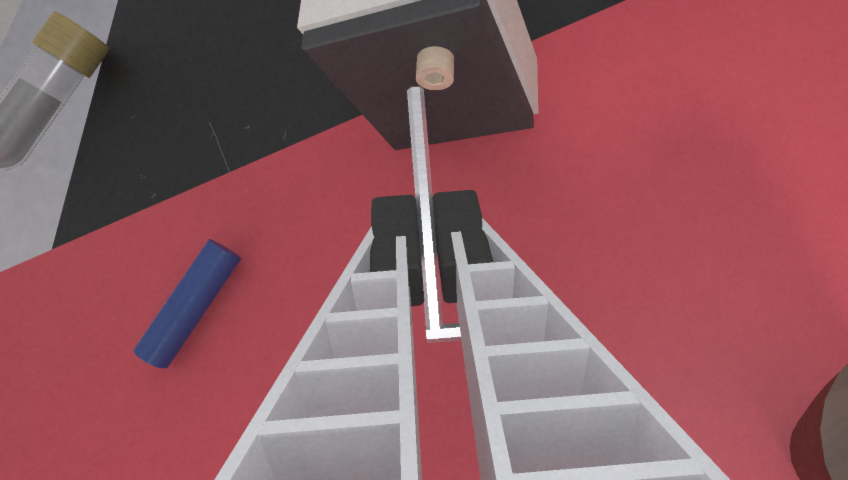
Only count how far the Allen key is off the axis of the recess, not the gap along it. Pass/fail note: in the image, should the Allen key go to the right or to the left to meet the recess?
To the right

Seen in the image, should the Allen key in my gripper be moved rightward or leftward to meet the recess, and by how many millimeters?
Rightward, 3.8 mm

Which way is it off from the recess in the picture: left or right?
Left

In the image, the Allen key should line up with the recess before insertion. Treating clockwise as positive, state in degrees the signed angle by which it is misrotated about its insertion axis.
+22°

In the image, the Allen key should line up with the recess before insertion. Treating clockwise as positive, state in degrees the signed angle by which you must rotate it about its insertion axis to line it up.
-22°

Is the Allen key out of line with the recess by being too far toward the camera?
Yes

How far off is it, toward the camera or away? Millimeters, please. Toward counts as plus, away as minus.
+1.6 mm

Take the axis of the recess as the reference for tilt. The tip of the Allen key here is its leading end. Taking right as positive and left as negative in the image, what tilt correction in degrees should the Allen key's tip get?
8°

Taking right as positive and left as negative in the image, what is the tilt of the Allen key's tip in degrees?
-8°

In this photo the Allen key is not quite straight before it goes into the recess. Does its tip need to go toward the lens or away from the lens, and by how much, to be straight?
Away from the lens, 13°
